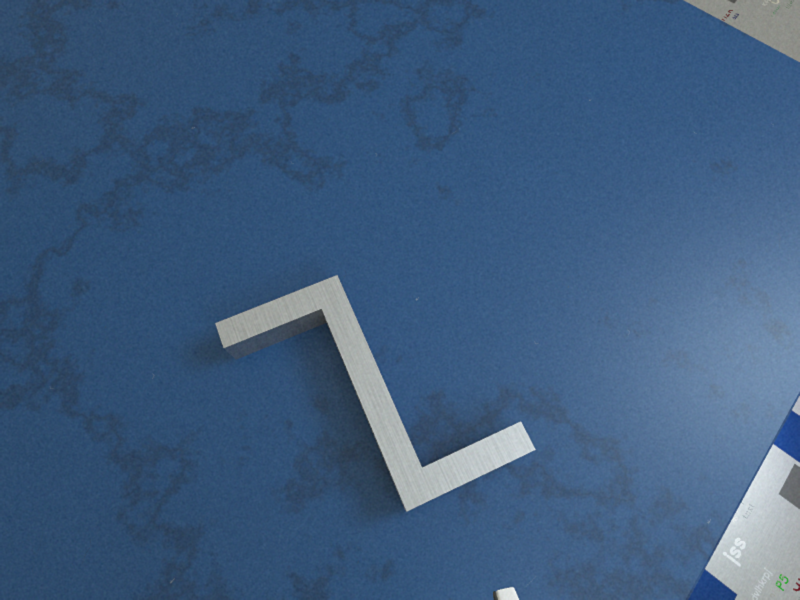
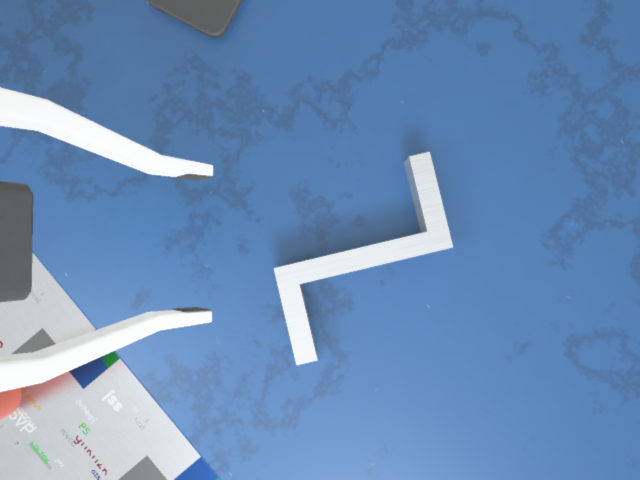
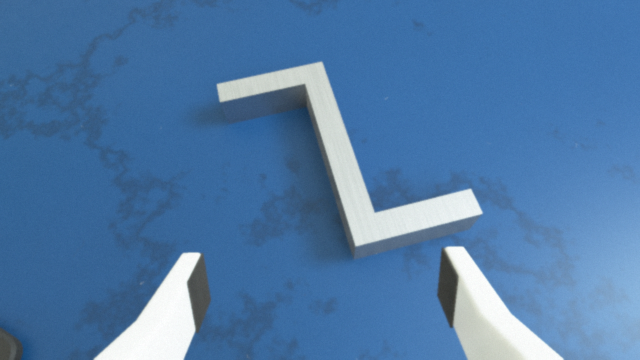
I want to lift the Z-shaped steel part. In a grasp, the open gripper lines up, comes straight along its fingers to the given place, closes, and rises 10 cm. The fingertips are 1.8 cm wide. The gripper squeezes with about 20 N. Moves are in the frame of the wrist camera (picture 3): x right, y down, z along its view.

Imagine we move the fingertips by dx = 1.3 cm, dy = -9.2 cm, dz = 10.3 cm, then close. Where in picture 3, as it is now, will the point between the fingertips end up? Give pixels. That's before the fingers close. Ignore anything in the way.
(343, 71)

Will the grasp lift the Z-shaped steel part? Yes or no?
No
